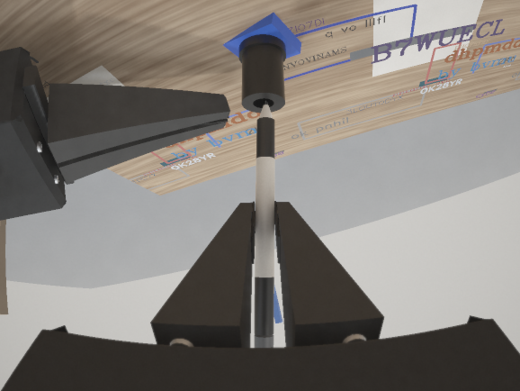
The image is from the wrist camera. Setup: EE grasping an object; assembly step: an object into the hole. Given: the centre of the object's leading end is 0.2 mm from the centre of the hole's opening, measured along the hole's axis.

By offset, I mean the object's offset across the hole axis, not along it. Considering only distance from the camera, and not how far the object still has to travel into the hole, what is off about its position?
It is too close to the camera
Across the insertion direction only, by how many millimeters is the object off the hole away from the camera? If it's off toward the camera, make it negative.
-3.0 mm
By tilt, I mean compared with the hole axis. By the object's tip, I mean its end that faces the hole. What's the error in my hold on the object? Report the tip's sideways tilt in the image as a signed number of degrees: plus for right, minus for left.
2°
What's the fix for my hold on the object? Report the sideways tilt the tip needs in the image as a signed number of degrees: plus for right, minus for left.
-2°
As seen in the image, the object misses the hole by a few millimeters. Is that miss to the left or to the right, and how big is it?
To the right, 1.4 mm
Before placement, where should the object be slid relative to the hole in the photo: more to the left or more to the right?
It should be slid more to the left.
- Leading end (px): [266, 101]
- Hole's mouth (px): [263, 103]
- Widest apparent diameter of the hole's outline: 21 px
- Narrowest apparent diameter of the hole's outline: 10 px
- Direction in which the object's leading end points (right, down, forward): [0.01, -0.98, 0.22]
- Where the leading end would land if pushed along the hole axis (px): [266, 100]
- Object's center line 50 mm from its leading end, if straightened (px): [268, 194]
